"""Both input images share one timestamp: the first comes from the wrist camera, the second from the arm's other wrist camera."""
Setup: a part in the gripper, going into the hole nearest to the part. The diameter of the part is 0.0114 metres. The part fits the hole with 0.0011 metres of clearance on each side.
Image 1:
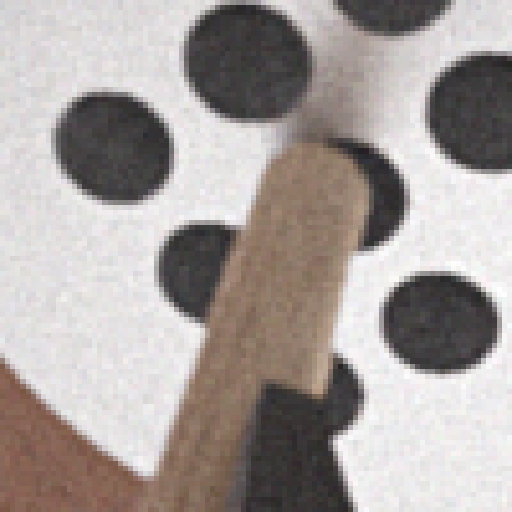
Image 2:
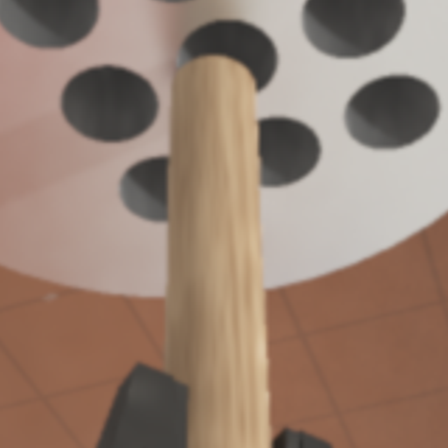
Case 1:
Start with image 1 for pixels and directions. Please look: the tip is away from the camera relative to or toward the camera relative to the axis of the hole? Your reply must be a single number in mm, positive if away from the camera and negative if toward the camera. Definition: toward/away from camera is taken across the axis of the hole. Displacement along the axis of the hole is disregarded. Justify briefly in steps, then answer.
Image 1: tip at (311, 194), hole at (346, 198)
Image 2: tip at (212, 91), hole at (227, 62)
Let g be the gap along the axis, d the offset away from image 1's camera, and s the offset to the right in image 1
s ≈ -3.5 mm
In image 1 it looks 0.6 mm out along the axis: 0.46 g + 0.89 d + 0.02 s = 0.6
In image 2 it looks -2.2 mm across the axis (right is positive): 0.86 d + 0.5 s = -2.2
Solving: g = 2.5 mm, d = -0.5 mm
So: -0.5
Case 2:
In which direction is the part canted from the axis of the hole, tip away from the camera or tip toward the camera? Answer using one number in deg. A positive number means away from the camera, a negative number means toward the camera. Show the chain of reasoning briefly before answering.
Tip at (311, 194)
50 mm back along its center line: (232, 463)
If it were straight, that would be at (220, 477)
The difference has a component of 16.1 px toward the camera
At about 10.17 px/mm, that's 16.1 / 10.17 = 1.6 mm
Its tail end leans asin(1.6 / 50) = 2° that way, so its tip points away from the camera
So: 2
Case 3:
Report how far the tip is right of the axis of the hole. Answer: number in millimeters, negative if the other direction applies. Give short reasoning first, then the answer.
Tip at (311, 194), hole at (346, 198)
Gap along the axis ≈ 2.4 mm
Pushed straight in, it lands at (315, 184)
Its miss has a component of 34.0 px left
Scale that way ≈ 9.65 px/mm
Offset = 34.0 / 9.65 = 3.5 mm
So: -3.5
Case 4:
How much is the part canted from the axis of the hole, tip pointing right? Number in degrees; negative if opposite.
-1
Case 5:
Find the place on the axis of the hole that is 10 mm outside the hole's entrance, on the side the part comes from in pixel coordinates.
(333, 243)
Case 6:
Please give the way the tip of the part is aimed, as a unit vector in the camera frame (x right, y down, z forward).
[0.16, -0.51, 0.84]
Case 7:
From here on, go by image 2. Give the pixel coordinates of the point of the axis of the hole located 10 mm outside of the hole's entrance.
(230, 112)
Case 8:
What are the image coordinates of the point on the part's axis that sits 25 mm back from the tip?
(214, 222)
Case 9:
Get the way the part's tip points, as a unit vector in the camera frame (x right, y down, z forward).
[-0.01, -0.80, 0.60]
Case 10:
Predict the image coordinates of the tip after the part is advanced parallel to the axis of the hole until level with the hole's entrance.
(212, 79)
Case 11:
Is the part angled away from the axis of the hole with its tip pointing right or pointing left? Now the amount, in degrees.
1 degree right
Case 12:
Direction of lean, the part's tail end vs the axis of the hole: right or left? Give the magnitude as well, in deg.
1 degree left
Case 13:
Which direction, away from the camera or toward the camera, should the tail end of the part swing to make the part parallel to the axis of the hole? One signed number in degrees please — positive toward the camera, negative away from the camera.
-1
